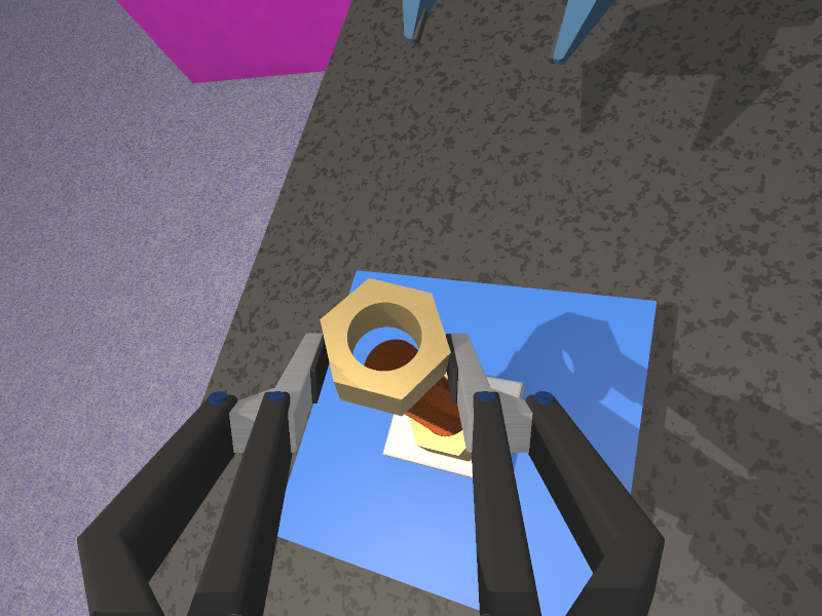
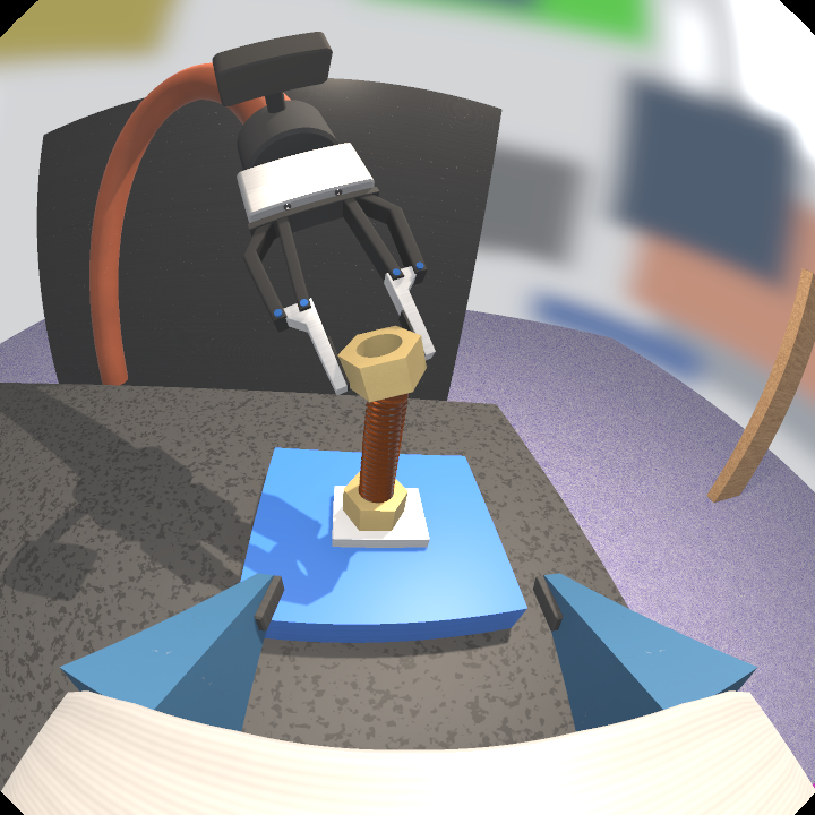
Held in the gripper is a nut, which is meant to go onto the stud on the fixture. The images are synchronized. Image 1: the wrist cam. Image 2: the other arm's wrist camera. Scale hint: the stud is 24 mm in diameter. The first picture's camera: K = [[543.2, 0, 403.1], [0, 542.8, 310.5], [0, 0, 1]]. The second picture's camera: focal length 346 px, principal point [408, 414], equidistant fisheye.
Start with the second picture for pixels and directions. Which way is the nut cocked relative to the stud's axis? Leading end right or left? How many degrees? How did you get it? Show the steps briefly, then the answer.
Leading end at [387, 377]
20 mm back along its center line: [379, 345]
If it were straight, that would be at [391, 342]
The difference has a component of 11.8 px left
At about 1.93 px/mm, that's 11.8 / 1.93 = 6.1 mm
Its tail end leans asin(6.1 / 20) = 18° that way, so its leading end points right
=> right, 18°

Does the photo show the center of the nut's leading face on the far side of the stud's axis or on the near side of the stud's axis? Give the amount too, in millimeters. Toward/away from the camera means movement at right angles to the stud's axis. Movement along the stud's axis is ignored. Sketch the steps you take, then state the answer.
The second picture: leading end at [387, 377], stud at [388, 391]
The first picture: leading end at [386, 357], stud at [390, 367]
Let g be the gap along the axis, d the offset away from the second picture's camera, and s the offset to the right in the second picture
s ≈ -1.6 mm
In the second picture it looks 7.6 mm out along the axis: 0.9 g + 0.44 d = 7.6
In the first picture it looks -1.8 mm across the axis (down is positive): 0.96 d + 0.29 s = -1.8
Solving: g = 9.1 mm, d = -1.4 mm
=> near side, 1.4 mm

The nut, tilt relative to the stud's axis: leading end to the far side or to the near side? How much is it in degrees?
far side, 10°

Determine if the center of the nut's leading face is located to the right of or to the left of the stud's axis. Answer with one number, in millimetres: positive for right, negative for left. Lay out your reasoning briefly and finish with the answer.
Leading end at [387, 377], stud at [388, 391]
Gap along the axis ≈ 9.2 mm
Pushed straight on, it lands at [385, 392]
Its miss has a component of 2.9 px left
Scale that way ≈ 1.79 px/mm
Offset = 2.9 / 1.79 = 1.6 mm
=> -1.6
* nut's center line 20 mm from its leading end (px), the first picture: [384, 336]
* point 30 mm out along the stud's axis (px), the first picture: [356, 341]
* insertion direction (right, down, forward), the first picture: [0.35, 0.38, 0.86]
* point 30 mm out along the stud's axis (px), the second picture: [395, 341]
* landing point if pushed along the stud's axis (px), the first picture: [395, 365]

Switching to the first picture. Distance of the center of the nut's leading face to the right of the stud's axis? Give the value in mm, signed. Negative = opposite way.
+2.0

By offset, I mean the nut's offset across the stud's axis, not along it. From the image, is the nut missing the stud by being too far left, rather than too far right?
No
